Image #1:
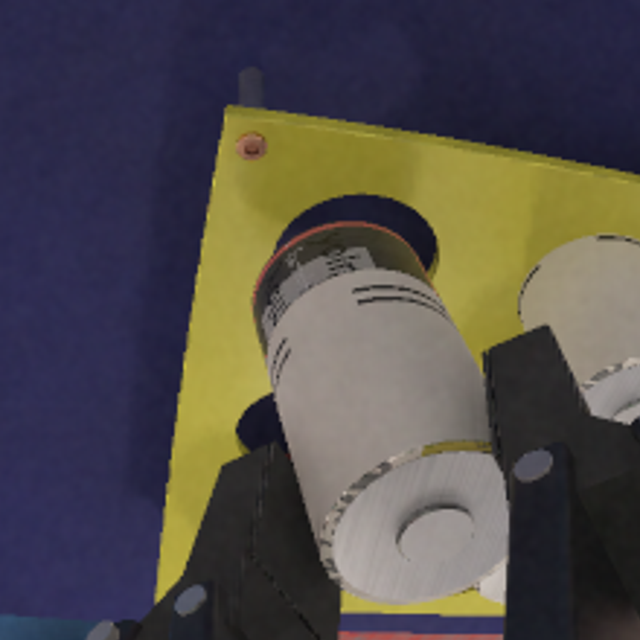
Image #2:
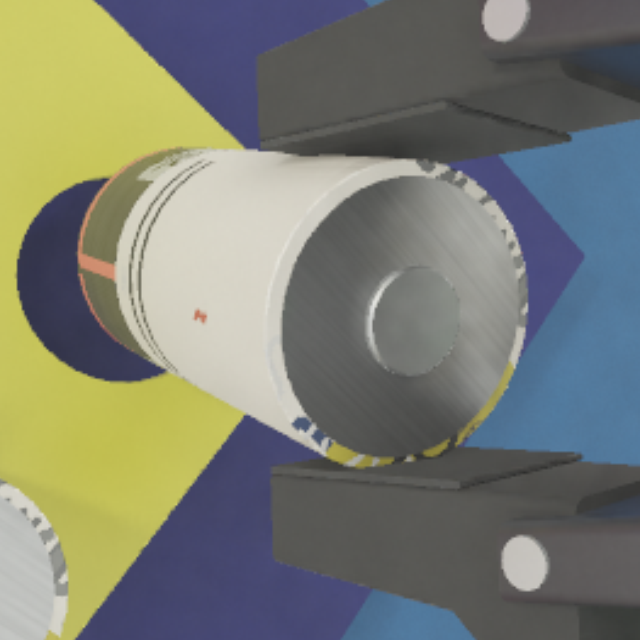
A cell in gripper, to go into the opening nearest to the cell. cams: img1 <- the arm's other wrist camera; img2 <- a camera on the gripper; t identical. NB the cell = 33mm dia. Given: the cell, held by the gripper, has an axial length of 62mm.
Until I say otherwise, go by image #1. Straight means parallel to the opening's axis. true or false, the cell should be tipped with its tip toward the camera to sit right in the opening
true
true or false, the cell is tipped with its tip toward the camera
false
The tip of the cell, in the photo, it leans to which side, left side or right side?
left
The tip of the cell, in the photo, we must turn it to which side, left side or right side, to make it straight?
right
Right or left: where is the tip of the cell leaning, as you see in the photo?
left
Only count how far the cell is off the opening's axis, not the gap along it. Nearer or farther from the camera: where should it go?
farther
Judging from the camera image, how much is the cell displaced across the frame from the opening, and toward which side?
4.2 mm toward the left
